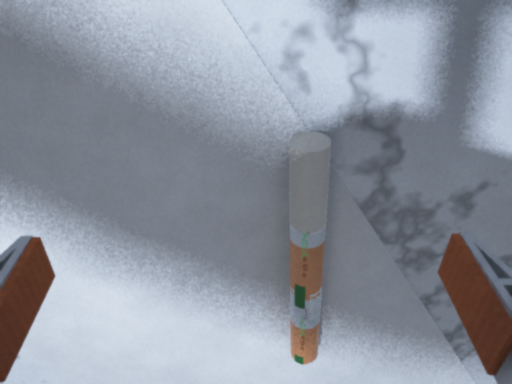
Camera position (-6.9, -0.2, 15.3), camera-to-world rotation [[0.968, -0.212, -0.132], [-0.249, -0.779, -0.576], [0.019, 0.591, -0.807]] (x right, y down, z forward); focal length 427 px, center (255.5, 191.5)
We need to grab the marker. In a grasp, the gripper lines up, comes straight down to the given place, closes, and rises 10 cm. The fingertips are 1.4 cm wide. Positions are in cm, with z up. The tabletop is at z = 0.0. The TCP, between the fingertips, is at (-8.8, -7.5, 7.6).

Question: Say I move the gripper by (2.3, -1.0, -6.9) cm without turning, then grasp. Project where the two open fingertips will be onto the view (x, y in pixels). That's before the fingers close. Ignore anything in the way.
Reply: (184, 135) and (438, 134)

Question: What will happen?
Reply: It's held firmly, and lifts cleanly.
